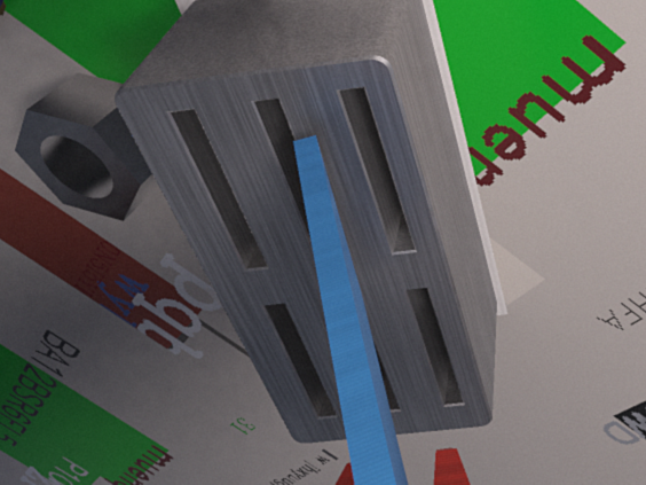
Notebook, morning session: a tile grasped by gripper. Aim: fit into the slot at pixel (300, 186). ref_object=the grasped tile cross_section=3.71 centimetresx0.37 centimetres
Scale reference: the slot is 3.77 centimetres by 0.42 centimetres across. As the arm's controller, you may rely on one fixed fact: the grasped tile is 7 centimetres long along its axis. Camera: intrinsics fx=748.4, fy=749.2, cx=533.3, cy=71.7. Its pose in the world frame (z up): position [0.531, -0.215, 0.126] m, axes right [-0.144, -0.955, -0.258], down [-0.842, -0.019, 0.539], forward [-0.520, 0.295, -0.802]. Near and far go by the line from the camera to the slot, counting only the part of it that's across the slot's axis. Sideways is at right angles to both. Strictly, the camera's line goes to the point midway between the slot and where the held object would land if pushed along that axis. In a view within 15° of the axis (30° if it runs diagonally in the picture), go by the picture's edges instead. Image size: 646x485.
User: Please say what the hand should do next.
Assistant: Swing the tile's tail end 17 degrees to the left and 12 degrees away from the viewer, pivoting on its tip. Twist it 3 degrees anticlockwise, as seen from its tail end. Shift the tile 7 mm to the left and 3 mm toward the viewer. Then slide it straight in.

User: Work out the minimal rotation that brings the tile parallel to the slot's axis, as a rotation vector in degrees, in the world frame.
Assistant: [-21, -1, 0]

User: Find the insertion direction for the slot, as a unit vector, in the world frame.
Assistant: [0.00, 0.27, -0.96]

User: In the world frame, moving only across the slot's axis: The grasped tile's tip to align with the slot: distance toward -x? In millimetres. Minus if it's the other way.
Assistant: -6

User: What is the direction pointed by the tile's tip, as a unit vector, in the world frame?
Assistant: [-0.01, 0.59, -0.81]

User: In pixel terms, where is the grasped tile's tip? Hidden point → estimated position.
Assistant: [329, 222]

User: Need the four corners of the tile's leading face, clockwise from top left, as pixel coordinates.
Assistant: [293, 140], [315, 134], [361, 292], [342, 299]

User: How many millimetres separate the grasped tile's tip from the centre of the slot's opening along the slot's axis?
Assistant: 4 mm

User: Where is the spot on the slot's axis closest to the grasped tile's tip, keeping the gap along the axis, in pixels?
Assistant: [294, 200]

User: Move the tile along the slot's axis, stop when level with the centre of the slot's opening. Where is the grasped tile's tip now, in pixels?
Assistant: [334, 207]

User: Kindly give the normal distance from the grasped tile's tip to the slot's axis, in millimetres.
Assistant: 7 mm
